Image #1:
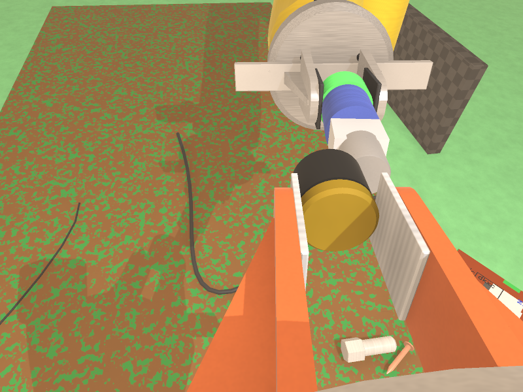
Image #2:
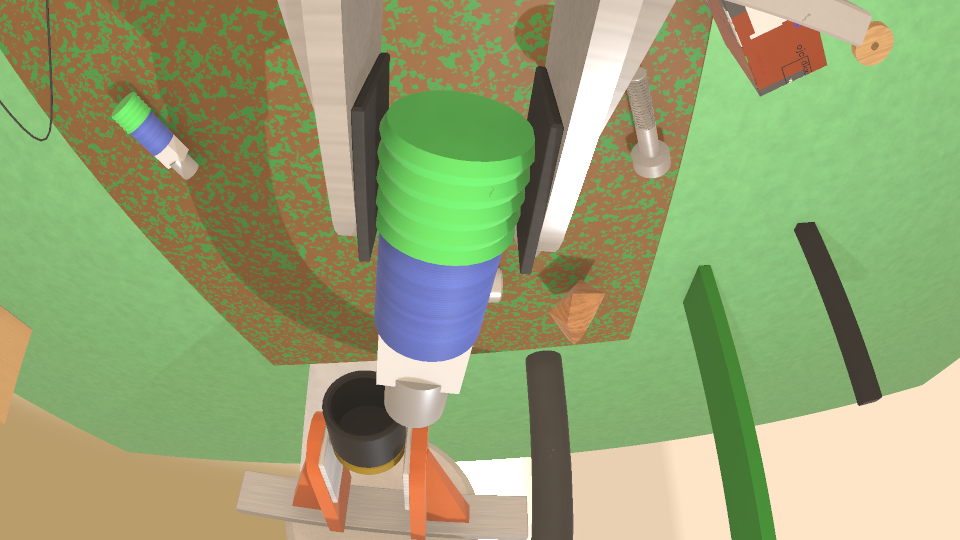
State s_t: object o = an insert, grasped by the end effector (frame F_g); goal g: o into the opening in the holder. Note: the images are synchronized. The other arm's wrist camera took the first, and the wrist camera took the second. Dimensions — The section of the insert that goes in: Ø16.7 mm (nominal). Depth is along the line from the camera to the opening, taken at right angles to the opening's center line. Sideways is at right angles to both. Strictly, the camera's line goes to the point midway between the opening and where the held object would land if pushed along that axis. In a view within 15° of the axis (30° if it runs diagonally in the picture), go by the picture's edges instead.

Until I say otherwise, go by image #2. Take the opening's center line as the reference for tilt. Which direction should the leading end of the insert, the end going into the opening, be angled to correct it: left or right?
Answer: right

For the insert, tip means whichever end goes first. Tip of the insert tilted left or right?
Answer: Left

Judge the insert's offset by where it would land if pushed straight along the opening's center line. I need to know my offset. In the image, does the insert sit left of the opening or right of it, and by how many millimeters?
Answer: Right of it, 14.1 mm

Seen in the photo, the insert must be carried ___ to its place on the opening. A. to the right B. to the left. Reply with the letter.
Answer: B
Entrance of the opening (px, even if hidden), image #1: (326, 179)
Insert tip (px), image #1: (366, 176)
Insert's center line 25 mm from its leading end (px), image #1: (356, 143)
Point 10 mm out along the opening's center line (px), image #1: (322, 164)
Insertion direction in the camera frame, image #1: [-0.01, 0.57, -0.82]
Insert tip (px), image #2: (414, 403)
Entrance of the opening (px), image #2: (363, 403)
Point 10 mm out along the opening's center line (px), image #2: (360, 384)
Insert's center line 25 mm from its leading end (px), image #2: (422, 348)
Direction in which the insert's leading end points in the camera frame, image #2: [-0.18, 0.72, 0.67]
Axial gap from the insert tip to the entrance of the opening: 2.3 mm
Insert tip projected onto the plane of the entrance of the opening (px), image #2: (414, 407)
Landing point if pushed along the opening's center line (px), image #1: (367, 179)
